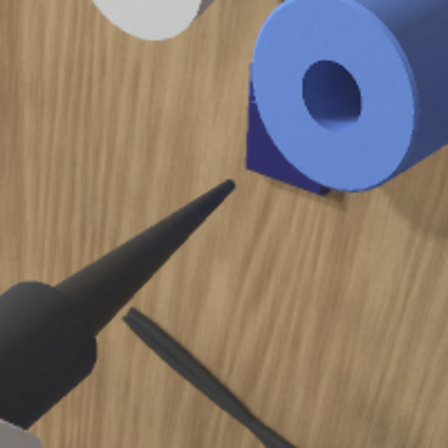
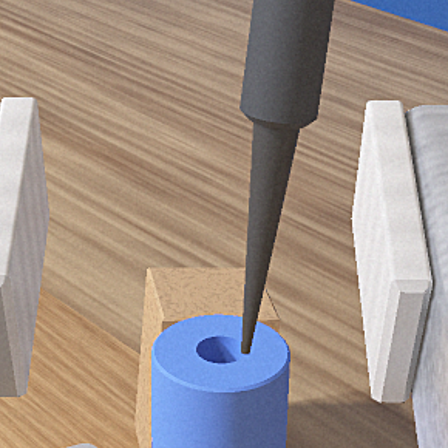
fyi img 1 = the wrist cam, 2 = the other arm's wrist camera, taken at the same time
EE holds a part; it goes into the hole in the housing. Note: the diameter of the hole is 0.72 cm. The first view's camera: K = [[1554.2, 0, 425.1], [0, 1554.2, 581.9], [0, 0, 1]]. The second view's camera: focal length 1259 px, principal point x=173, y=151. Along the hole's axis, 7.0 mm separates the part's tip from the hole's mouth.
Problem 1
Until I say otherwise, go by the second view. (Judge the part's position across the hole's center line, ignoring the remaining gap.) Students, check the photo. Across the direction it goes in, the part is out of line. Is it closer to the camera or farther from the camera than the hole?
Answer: Closer

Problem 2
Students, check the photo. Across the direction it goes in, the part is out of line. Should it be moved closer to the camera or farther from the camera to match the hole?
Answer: Farther

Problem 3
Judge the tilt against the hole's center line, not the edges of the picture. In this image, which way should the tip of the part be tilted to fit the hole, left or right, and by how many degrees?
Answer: Right, 5 degrees

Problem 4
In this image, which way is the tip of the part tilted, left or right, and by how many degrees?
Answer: Left, 5 degrees

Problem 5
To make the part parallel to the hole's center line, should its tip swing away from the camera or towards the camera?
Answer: Away

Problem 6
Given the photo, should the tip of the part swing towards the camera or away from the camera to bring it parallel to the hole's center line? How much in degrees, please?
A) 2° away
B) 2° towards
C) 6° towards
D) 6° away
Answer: D

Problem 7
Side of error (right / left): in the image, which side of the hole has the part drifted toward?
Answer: Right

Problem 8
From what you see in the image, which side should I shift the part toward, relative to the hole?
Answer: The left

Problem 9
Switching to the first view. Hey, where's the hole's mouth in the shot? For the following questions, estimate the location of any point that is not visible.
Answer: x=331, y=96

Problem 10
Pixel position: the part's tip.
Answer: x=230, y=184

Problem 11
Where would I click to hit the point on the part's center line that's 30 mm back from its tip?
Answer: x=70, y=315

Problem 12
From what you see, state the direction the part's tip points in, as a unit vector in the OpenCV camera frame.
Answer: [0.38, -0.57, 0.73]

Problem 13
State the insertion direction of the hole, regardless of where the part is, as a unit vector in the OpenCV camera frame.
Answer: [0.51, -0.51, 0.70]

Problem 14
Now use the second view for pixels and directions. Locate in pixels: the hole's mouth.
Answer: x=220, y=349

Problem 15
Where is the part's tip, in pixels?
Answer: x=245, y=352

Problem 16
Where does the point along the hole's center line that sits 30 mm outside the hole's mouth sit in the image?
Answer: x=225, y=159

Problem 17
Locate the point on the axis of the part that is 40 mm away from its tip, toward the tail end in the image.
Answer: x=285, y=62

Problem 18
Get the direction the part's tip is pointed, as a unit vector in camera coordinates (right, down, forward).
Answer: [-0.11, 0.95, 0.31]

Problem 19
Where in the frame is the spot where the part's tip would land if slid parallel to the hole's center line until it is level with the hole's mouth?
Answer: x=243, y=396

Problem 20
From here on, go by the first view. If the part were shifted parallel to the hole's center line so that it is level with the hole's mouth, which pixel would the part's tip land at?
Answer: x=269, y=162

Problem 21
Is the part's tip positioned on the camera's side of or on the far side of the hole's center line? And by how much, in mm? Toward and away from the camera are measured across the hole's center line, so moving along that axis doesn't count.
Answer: Far side, 11.4 mm
